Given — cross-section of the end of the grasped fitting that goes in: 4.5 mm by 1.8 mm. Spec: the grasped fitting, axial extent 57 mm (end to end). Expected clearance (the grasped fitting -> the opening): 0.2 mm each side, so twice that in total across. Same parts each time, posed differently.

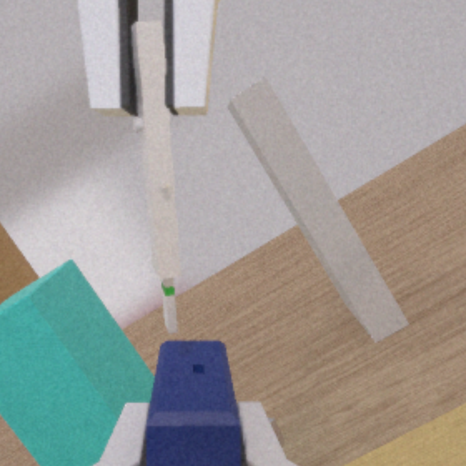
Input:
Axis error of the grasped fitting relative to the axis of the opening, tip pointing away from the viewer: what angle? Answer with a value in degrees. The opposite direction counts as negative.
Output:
10
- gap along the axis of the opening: 8.1 mm

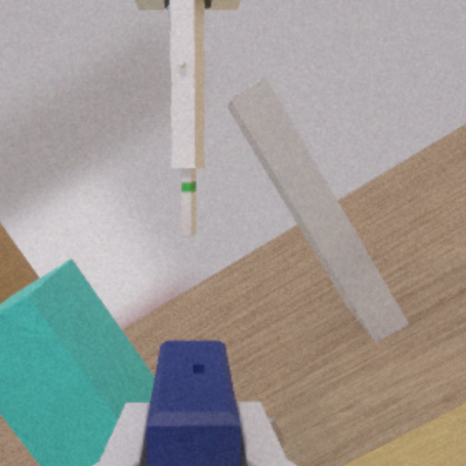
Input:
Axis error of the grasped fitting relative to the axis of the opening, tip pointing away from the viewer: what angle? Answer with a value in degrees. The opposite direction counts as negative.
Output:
0
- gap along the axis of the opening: 27.5 mm

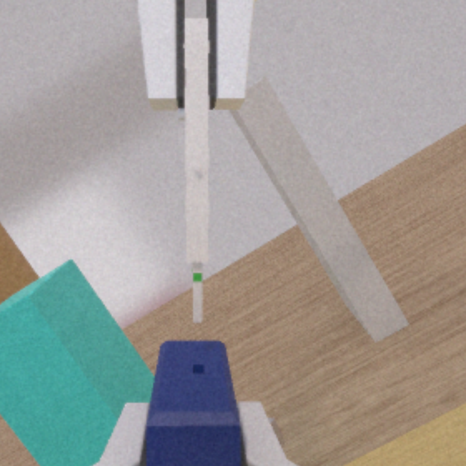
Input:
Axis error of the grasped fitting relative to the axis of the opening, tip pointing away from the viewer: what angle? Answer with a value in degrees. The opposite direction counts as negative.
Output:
0
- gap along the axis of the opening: 9.8 mm

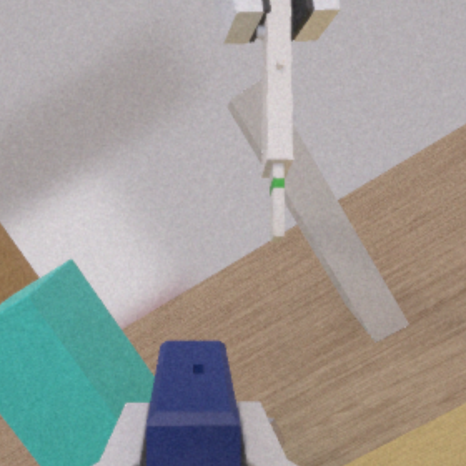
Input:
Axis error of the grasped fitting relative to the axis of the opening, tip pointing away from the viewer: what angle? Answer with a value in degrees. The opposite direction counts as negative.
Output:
-23
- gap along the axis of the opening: 28.2 mm

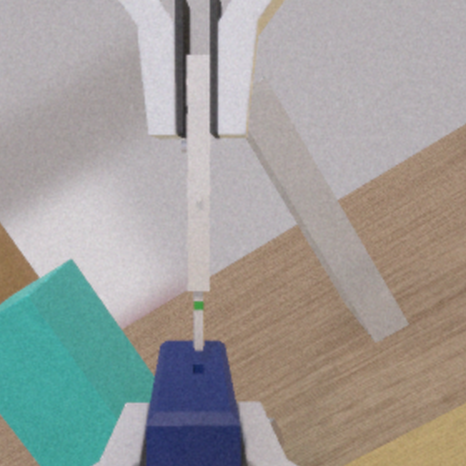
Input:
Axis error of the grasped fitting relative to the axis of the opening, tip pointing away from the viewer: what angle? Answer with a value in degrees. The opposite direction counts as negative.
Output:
-1
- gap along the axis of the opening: 3.9 mm

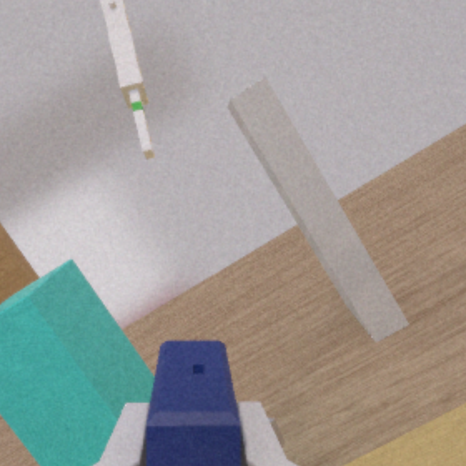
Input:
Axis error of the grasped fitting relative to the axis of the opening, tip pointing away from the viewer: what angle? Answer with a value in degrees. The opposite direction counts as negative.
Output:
-22
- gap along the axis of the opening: 42.7 mm

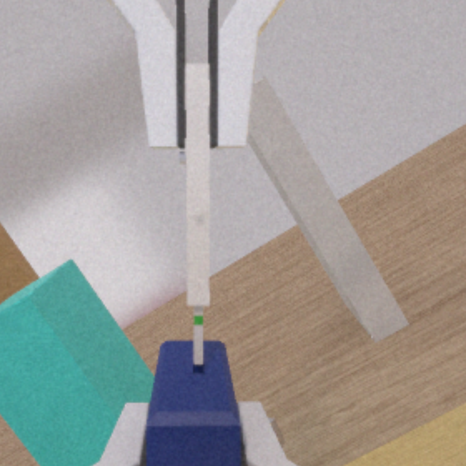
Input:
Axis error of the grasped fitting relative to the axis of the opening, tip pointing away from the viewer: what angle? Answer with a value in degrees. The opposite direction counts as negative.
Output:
0
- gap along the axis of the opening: 1.7 mm

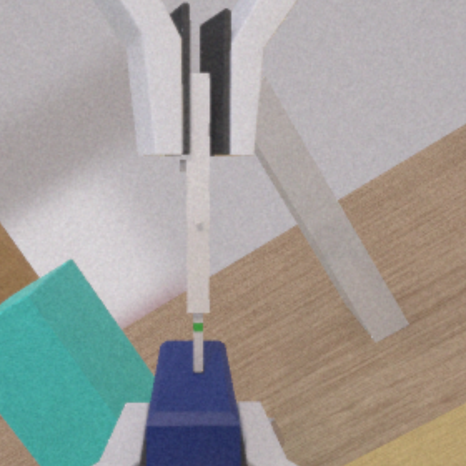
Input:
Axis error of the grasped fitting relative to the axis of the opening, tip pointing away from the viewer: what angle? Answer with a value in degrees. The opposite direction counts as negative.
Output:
0
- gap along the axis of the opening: 0.2 mm
